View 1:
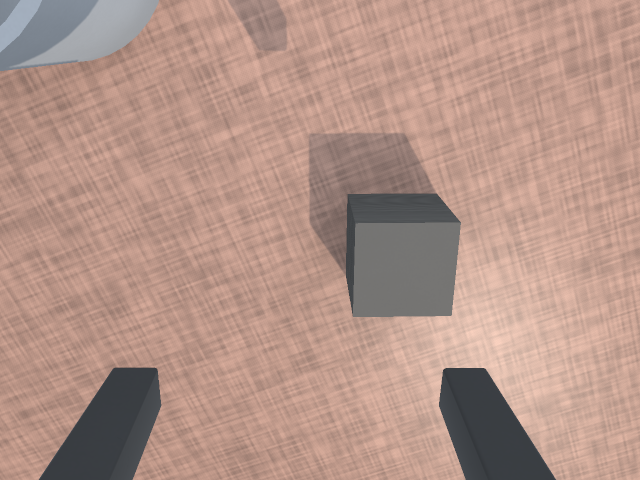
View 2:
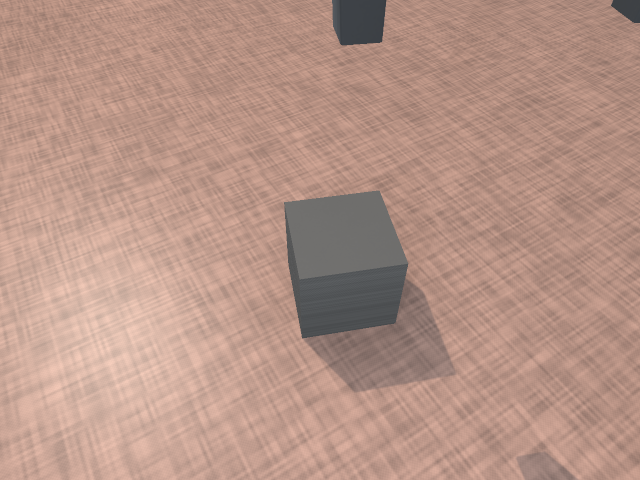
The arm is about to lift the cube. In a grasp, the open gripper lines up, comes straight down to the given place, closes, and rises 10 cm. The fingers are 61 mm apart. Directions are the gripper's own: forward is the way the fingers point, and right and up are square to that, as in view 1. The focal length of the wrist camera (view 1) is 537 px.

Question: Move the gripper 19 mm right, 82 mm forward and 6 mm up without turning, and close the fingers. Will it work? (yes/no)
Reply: no

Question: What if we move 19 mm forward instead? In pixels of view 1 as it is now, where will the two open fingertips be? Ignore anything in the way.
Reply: (179, 340) and (422, 341)

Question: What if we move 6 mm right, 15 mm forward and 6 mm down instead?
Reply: (200, 371) and (446, 371)
